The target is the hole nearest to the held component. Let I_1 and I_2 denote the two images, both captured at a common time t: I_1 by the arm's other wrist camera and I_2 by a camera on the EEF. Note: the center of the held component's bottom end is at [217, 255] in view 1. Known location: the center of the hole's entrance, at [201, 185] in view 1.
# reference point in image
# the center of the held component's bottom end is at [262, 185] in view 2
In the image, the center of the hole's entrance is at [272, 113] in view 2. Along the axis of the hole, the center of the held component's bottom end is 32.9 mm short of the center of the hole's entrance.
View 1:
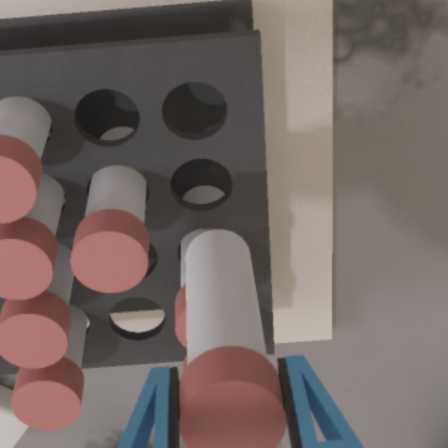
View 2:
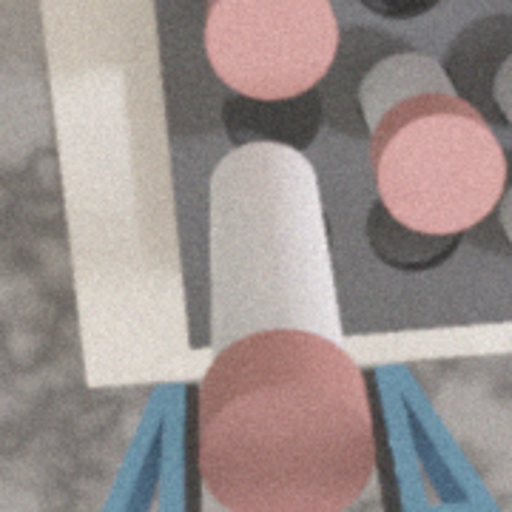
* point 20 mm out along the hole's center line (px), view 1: [203, 225]
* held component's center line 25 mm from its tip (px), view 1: [222, 313]
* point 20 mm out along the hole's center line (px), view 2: [278, 155]
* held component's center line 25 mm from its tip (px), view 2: [271, 279]
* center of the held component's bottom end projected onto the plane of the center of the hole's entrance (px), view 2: [254, 111]
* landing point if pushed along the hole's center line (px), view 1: [212, 186]

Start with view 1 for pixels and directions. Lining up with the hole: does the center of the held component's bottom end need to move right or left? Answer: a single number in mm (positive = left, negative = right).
+3

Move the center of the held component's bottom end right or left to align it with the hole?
left

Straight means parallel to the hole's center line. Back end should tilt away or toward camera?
away
